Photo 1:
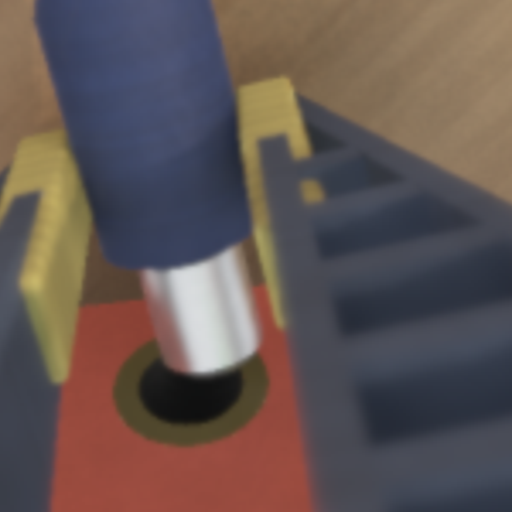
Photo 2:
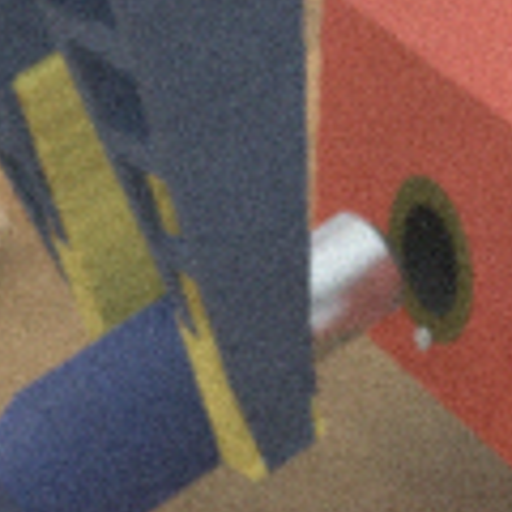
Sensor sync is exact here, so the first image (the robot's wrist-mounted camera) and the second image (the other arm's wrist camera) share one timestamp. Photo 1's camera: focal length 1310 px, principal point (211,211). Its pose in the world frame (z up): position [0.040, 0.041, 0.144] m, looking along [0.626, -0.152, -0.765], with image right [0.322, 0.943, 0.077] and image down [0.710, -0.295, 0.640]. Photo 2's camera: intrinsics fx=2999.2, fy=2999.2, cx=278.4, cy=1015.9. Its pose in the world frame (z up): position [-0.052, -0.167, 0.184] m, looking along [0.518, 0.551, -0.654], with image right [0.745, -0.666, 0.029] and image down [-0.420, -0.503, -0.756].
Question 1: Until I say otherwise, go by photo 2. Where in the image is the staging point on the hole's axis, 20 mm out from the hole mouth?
(240,302)
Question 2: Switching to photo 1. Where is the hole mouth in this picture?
(190,385)
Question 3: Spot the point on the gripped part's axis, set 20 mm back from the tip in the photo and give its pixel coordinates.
(166,173)
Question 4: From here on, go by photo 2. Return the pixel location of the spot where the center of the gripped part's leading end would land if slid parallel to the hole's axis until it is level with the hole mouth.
(414,246)
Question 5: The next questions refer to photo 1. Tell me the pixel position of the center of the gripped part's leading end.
(216,357)
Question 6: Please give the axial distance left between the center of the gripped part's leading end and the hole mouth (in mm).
3.6
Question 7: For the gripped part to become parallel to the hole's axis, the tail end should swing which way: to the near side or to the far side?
Near side
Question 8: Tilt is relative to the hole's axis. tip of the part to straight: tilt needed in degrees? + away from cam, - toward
+18°
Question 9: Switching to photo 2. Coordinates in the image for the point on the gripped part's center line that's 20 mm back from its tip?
(213,366)
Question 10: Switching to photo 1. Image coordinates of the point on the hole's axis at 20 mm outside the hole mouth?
(169,236)
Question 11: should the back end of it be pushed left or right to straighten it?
right
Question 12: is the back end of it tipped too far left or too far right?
left
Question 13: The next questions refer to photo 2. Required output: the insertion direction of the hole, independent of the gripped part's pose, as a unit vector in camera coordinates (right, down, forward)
[0.88, -0.29, 0.37]
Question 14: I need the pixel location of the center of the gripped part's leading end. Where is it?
(381,253)
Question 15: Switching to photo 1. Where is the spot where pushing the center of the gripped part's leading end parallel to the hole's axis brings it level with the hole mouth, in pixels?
(219,382)
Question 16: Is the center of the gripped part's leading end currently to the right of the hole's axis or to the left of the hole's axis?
Right
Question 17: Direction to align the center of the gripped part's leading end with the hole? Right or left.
Left
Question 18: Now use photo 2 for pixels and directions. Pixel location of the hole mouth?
(430,260)
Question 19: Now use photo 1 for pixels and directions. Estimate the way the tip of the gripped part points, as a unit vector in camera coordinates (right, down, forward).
[0.23, 0.90, 0.37]
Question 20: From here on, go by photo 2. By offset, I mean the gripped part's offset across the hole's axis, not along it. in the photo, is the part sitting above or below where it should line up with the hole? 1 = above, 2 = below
1
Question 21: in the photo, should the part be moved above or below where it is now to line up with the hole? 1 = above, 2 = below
2
